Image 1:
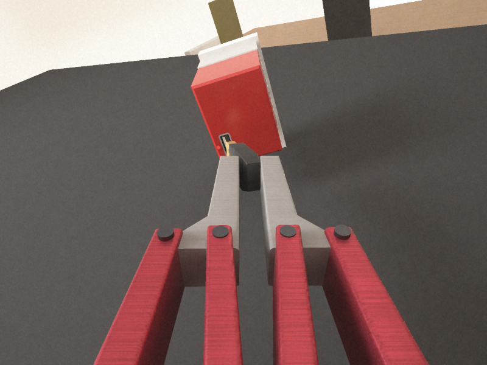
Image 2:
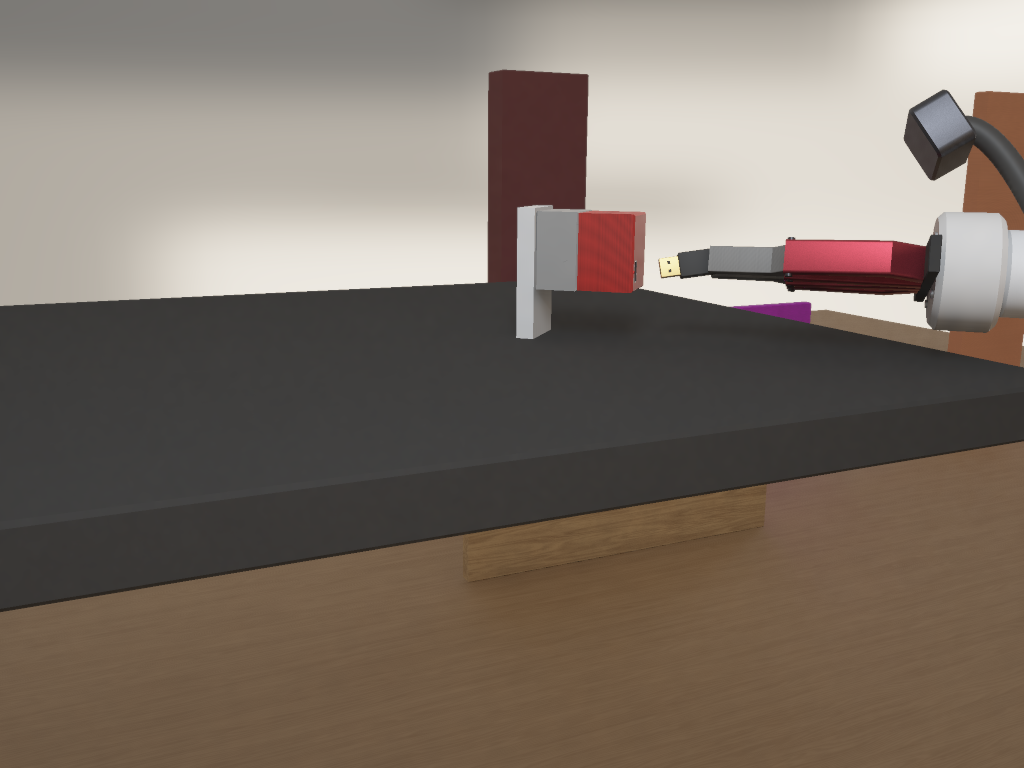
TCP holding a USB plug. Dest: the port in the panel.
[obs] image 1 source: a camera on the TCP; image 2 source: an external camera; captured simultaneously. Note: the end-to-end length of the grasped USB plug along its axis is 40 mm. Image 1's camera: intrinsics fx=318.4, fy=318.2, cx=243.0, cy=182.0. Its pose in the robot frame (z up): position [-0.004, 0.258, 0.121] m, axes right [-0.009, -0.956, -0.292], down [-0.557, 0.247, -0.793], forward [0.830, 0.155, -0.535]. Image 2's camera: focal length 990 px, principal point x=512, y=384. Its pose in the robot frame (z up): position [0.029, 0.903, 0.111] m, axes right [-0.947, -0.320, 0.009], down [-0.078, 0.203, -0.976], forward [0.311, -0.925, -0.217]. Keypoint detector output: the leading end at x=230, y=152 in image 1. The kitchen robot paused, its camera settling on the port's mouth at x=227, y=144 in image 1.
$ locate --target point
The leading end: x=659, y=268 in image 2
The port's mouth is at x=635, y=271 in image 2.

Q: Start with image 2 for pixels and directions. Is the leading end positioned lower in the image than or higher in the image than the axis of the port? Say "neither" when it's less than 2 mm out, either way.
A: higher

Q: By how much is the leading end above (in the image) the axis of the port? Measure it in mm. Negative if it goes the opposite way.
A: 2.5

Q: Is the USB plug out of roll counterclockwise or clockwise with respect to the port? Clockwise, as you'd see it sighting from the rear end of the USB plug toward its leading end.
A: clockwise

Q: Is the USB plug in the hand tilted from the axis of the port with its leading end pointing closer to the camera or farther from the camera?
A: closer

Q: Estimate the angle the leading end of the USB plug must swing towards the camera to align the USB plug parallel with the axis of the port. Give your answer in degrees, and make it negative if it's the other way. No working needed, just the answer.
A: -17.7

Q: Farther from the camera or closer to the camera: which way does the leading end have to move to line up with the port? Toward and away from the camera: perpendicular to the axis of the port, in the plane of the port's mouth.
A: closer

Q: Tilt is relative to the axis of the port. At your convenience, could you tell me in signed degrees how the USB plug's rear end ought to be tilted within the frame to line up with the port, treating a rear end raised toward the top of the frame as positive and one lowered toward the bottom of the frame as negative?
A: -10.2°
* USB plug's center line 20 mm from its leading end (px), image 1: x=241, y=163
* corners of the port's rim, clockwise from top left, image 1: x=219, y=136, x=228, y=133, x=235, y=153, x=227, y=155
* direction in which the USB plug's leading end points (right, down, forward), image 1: [-0.27, -0.33, 0.91]
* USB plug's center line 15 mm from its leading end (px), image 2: x=683, y=265
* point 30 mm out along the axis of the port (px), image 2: x=683, y=273
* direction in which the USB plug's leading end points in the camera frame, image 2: [-0.99, 0.13, 0.03]
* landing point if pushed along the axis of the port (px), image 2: x=636, y=267
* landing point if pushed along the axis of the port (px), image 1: x=231, y=140

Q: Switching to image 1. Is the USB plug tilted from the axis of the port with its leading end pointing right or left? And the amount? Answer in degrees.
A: 14.0° left

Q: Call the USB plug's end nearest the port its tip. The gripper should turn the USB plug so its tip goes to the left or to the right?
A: So the tip goes to the right.
